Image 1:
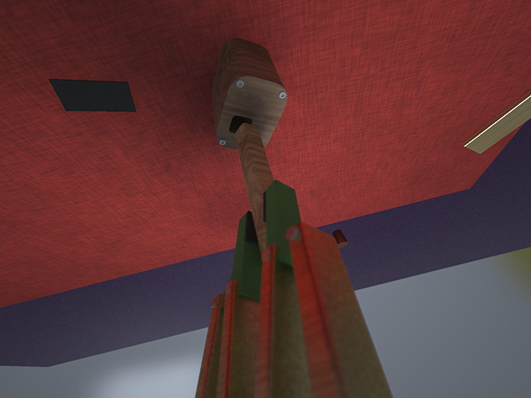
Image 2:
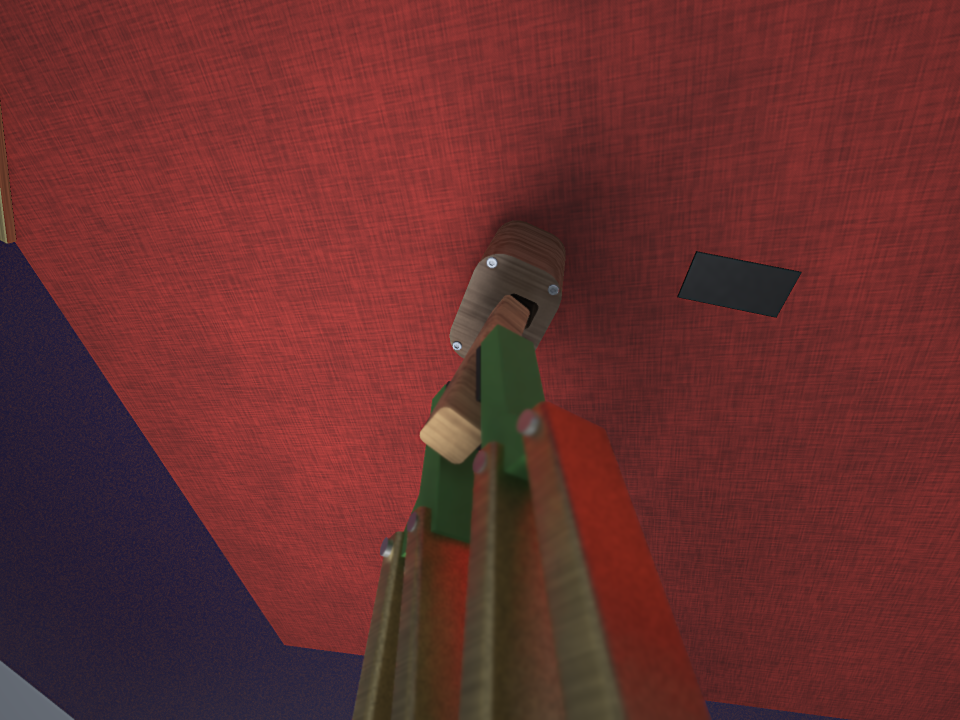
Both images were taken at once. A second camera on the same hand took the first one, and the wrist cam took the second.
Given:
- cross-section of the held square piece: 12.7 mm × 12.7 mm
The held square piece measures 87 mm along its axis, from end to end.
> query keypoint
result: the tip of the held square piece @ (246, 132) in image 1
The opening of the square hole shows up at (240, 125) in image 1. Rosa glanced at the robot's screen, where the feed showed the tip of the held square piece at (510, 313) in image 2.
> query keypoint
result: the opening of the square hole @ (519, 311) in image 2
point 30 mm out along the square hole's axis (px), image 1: (247, 156)
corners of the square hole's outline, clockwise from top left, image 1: (233, 114), (253, 119), (247, 135), (227, 132)
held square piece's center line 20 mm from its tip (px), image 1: (252, 155)
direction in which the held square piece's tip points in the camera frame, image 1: [-0.22, -0.83, 0.51]
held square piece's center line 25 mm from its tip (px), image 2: (498, 337)
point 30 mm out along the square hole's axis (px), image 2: (509, 346)
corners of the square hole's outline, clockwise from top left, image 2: (510, 291), (540, 304), (527, 330), (498, 318)
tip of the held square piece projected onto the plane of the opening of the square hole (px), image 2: (511, 308)
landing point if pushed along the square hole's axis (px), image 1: (245, 126)

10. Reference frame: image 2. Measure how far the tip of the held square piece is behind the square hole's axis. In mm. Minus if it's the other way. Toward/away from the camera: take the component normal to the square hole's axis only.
-1

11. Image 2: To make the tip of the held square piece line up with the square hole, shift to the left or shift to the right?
right

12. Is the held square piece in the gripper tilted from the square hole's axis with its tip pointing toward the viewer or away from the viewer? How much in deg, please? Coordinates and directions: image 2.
away, 5 degrees

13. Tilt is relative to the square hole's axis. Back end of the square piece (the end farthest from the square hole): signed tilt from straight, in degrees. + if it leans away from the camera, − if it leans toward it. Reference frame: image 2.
-5°

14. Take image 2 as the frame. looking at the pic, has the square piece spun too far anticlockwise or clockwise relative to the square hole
clockwise

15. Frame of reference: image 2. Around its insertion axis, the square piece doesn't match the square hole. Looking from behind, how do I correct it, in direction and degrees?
Counter-clockwise by 14°
